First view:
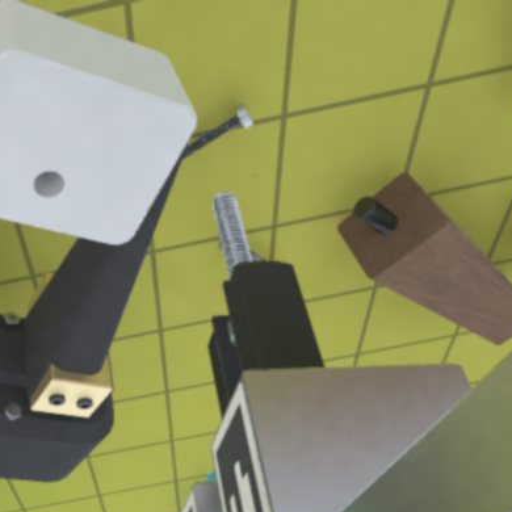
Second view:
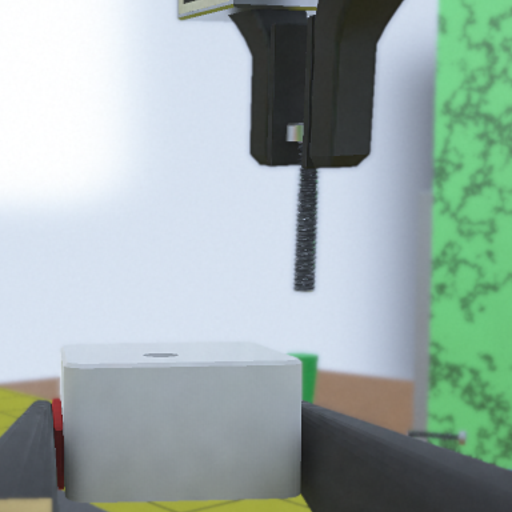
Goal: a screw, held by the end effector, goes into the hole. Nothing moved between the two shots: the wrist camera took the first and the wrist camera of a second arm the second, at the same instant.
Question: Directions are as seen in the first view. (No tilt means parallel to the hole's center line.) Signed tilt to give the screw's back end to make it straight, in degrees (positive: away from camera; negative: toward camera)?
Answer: -6°
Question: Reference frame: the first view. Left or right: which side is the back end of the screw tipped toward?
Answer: Left
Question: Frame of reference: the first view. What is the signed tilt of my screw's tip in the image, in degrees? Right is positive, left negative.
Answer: 7°
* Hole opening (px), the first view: [49, 184]
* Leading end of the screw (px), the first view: [223, 200]
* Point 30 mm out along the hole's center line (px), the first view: [68, 306]
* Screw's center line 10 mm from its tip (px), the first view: [234, 244]
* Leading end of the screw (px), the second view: [303, 290]
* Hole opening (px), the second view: [160, 355]
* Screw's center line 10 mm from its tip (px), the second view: [306, 231]
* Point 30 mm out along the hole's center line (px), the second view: [159, 160]
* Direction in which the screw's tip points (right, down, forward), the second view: [0.03, 0.97, 0.24]
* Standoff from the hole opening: 9 mm
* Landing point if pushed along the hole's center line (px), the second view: [303, 344]
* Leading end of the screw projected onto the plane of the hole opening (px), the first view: [209, 168]
